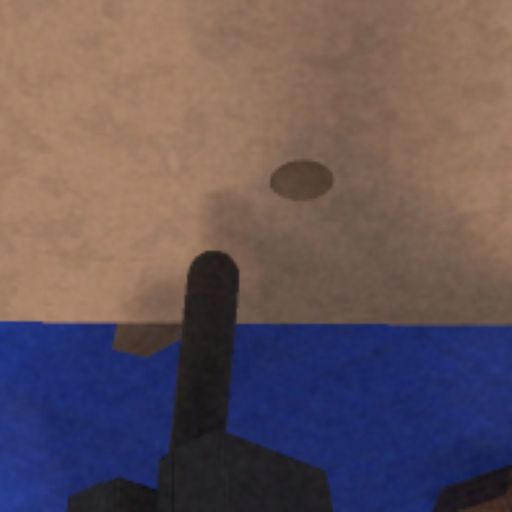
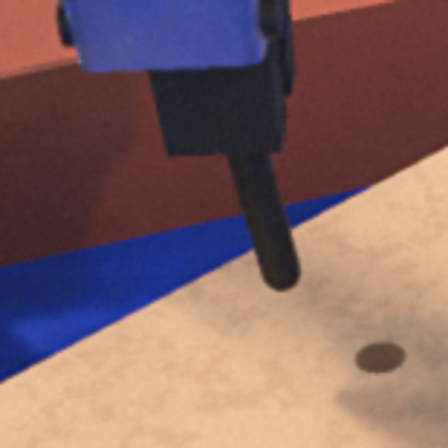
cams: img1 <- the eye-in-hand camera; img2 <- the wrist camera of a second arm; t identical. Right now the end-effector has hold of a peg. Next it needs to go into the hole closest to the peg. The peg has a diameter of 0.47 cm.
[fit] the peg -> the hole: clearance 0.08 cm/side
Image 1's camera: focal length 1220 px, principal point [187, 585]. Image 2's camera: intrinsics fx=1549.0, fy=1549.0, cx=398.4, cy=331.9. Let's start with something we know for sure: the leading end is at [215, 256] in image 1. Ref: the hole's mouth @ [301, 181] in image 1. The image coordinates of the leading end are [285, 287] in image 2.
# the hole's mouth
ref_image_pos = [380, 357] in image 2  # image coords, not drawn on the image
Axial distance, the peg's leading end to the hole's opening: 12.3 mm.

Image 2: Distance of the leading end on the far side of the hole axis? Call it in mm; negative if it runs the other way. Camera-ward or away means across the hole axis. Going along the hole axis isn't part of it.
0
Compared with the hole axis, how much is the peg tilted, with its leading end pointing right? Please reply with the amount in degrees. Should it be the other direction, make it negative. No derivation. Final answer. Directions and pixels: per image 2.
6
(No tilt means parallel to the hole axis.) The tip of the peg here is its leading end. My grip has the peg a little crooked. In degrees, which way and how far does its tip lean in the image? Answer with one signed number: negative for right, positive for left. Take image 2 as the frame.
-6°
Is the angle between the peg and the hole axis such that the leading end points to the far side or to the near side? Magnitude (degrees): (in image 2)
2 deg to the near side
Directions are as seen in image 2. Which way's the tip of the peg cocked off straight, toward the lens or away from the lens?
Toward
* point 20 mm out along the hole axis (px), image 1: [303, 363]
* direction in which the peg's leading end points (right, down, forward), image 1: [0.09, -0.92, 0.39]
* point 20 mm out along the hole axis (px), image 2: [363, 220]
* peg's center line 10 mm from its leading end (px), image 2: [265, 216]
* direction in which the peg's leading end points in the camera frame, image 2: [0.19, 0.80, 0.57]
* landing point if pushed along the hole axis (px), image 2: [299, 369]
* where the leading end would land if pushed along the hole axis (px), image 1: [217, 143]
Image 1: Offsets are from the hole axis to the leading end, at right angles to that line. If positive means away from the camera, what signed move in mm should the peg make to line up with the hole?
+6 mm
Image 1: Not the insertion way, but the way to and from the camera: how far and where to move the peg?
6 mm farther from the camera
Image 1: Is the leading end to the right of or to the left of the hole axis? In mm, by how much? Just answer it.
8 mm left
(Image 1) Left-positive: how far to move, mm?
-8 mm
